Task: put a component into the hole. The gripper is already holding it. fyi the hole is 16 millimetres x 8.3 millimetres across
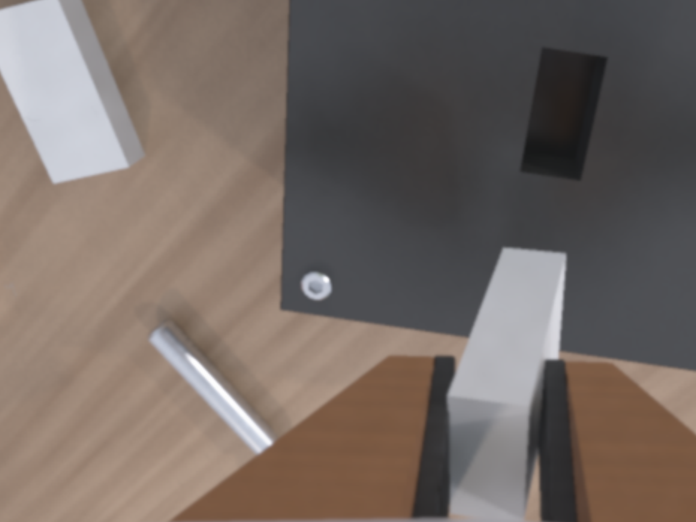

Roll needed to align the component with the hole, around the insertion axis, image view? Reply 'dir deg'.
cw 8
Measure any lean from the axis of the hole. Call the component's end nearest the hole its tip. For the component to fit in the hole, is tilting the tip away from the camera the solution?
Yes
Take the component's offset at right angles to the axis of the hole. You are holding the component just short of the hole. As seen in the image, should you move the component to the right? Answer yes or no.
Yes
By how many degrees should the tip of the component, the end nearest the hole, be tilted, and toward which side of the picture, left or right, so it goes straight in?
10° to the left
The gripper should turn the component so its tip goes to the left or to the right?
So the tip goes to the left.
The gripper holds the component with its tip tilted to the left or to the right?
The tip is tilted to the right.
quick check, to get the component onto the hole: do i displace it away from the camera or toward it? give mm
toward the camera, 18.1 mm
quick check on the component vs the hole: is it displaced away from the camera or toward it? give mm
away from the camera, 18.1 mm
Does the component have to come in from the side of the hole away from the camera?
Yes
